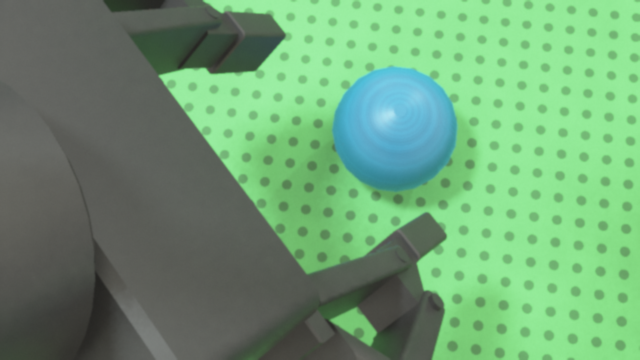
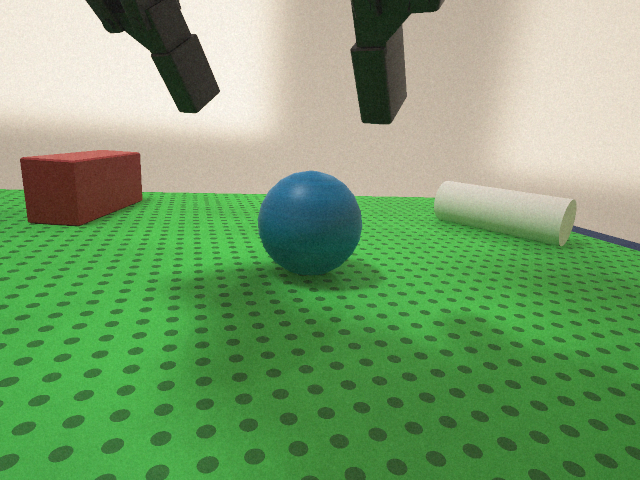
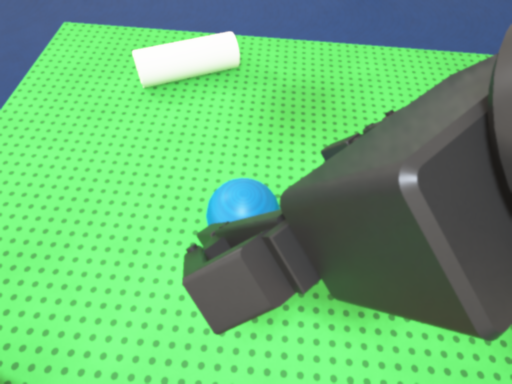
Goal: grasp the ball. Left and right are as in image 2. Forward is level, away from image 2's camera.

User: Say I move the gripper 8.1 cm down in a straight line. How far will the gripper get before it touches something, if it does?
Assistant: About 7.3 cm
